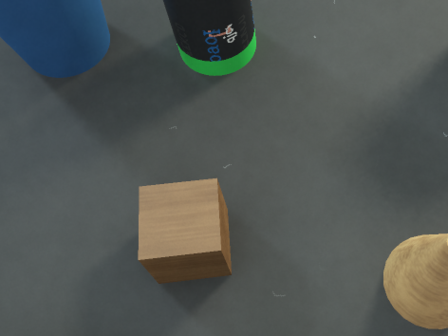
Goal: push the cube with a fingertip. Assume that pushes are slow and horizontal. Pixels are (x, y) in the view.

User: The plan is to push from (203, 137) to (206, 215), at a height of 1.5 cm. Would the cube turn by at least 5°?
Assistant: Yes.
